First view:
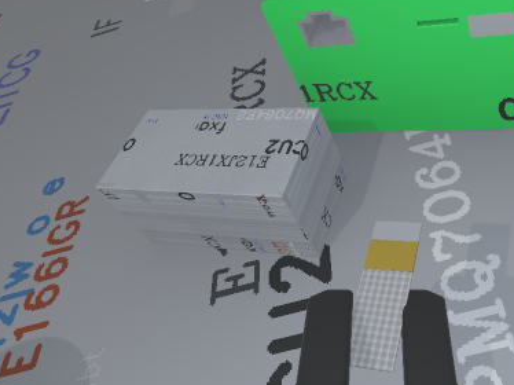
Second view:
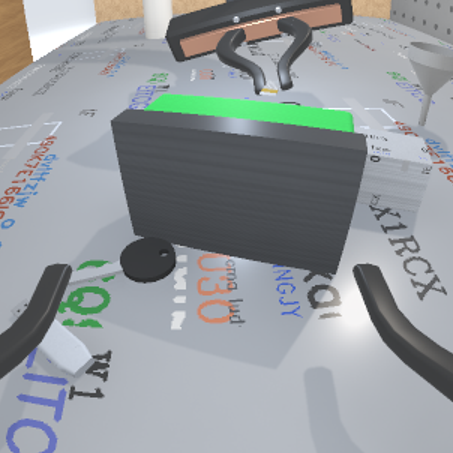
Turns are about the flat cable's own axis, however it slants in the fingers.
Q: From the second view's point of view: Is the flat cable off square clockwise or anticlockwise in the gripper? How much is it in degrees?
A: clockwise, 16 degrees
